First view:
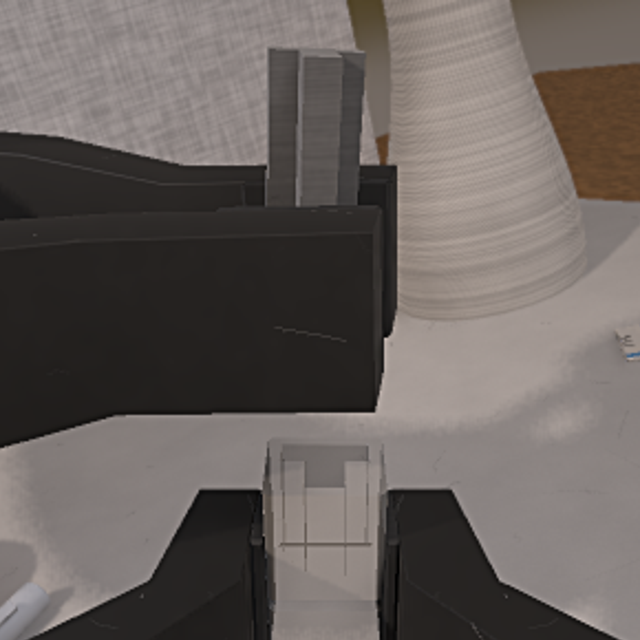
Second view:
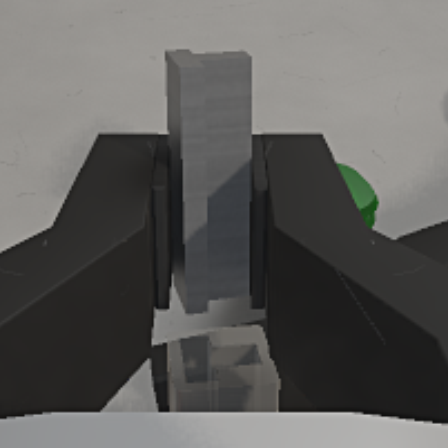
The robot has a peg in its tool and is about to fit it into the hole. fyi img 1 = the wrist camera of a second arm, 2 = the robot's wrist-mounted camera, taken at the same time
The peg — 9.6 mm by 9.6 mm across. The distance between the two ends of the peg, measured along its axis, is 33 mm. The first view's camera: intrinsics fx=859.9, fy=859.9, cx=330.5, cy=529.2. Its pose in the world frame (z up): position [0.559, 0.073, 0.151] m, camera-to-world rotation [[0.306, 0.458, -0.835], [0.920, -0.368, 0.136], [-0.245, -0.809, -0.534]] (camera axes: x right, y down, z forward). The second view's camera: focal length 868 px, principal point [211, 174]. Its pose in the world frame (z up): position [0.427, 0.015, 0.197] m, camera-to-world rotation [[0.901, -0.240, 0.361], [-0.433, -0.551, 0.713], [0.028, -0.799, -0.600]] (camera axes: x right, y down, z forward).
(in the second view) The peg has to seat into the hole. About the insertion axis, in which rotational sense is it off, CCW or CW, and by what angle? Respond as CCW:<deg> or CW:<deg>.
CCW:6

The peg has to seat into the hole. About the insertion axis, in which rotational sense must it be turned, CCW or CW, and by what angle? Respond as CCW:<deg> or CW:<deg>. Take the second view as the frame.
CW:6

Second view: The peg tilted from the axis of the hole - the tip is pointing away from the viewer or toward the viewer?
toward

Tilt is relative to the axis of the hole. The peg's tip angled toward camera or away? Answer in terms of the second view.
toward

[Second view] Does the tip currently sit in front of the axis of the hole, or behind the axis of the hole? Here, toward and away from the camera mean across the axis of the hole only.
in front

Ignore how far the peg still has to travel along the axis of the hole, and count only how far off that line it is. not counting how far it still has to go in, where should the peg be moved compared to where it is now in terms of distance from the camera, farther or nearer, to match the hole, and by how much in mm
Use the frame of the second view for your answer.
farther, 2.0 mm

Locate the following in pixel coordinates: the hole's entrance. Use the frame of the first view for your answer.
[324, 464]

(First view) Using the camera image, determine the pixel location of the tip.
[308, 373]

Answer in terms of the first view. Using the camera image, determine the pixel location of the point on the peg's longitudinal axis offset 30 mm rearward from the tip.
[317, 86]

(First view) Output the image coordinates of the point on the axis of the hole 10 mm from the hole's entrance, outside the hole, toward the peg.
[324, 389]

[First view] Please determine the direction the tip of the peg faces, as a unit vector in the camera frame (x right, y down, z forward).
[-0.04, 0.84, 0.55]

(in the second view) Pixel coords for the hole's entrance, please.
[220, 356]

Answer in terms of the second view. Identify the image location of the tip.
[213, 293]

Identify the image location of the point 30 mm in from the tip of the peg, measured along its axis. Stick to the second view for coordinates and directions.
[210, 79]

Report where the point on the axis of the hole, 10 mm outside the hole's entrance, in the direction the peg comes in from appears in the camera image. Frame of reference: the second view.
[220, 295]

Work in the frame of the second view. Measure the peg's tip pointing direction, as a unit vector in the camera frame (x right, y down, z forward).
[0.01, 0.94, 0.35]

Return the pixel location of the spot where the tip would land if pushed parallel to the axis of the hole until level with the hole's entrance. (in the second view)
[214, 364]

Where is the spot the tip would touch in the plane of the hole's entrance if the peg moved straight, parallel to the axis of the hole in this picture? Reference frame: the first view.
[310, 460]
